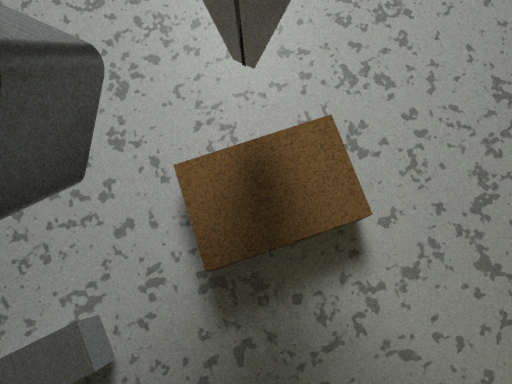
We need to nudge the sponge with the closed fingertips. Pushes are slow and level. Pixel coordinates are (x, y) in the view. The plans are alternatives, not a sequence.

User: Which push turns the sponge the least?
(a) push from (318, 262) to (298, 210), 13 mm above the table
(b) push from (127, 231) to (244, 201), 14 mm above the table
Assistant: (b)

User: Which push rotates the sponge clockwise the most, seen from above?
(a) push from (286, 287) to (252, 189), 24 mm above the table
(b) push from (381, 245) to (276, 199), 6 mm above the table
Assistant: (a)

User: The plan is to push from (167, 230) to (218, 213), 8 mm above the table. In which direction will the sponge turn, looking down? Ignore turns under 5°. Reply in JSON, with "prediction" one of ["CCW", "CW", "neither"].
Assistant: {"prediction": "neither"}

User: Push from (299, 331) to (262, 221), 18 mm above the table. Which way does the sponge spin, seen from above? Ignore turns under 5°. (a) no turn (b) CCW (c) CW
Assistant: c

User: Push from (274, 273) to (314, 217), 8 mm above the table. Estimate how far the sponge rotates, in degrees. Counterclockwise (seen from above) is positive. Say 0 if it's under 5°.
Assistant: 18

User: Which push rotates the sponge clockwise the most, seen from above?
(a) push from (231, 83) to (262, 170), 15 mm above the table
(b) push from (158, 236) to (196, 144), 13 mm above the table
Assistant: (b)
